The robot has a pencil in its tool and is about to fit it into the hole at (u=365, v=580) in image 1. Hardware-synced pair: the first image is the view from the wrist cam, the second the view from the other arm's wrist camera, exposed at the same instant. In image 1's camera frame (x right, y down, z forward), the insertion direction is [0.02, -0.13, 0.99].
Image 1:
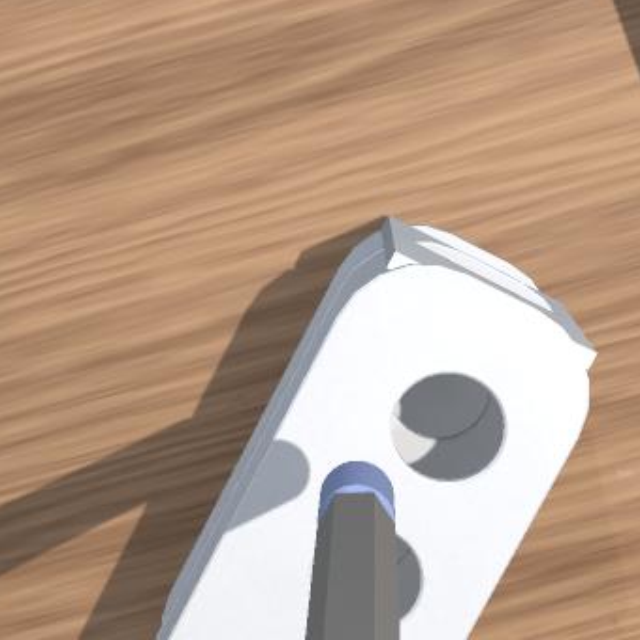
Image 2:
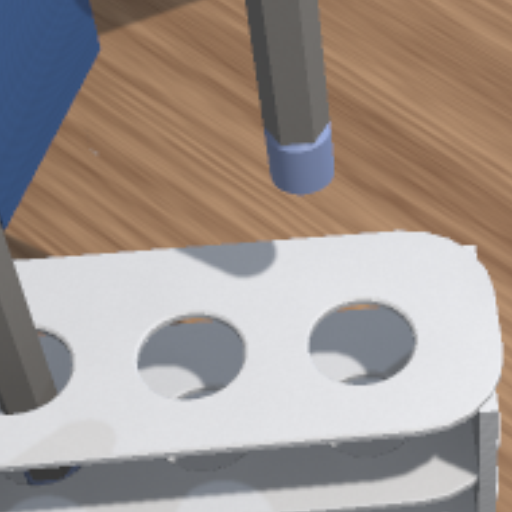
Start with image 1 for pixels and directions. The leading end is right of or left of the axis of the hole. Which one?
left
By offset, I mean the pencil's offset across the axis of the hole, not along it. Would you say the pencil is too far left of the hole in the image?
Yes
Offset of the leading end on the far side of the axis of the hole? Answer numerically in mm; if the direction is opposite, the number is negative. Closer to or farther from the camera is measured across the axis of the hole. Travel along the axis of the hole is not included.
-24.4
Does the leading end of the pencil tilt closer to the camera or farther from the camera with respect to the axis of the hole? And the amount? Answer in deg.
0°
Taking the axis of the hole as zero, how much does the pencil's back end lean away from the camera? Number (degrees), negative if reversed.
0
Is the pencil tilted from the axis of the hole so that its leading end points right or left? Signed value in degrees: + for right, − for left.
1
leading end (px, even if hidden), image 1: (357, 493)
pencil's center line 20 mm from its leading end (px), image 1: (355, 553)
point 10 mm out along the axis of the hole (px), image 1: (366, 609)
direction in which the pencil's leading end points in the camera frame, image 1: [0.03, -0.13, 0.99]
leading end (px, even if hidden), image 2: (303, 175)
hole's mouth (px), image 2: (190, 354)
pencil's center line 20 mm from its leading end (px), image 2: (291, 80)
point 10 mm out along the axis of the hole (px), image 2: (181, 316)
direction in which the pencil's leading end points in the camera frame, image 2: [0.00, 0.61, 0.79]
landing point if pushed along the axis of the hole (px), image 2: (315, 285)
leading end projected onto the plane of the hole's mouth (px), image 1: (356, 431)
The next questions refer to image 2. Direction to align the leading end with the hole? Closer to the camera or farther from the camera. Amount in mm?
10.3 mm closer
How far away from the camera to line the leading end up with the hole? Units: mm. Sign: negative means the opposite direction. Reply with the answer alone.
-10.3
